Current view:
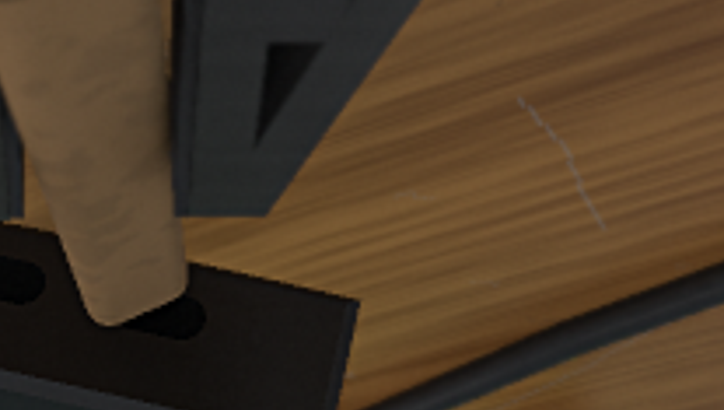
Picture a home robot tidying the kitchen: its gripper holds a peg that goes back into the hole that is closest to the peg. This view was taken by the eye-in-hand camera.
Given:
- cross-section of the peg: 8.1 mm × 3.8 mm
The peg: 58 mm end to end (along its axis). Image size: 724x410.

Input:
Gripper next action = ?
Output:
Swing the peg's tail end 2.7 degrees right and 12.9 degrees away from the camera, pivoting on its tip. Roll it 37.7 degrees clockwise, as seen from its tail end. Shift the peg 1.4 mm right and 1.0 mm away from the camera. Then guide it straight in.

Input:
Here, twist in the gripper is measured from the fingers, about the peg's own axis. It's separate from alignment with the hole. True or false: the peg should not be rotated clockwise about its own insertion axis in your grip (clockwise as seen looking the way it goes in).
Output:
False

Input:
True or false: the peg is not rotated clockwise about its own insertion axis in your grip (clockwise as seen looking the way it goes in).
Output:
True
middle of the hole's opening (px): (154, 311)
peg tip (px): (136, 290)
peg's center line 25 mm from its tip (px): (113, 189)
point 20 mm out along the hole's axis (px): (153, 181)
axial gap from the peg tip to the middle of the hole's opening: 5.7 mm
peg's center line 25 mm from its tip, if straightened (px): (131, 106)
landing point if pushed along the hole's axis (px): (137, 322)
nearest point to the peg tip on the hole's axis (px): (154, 278)
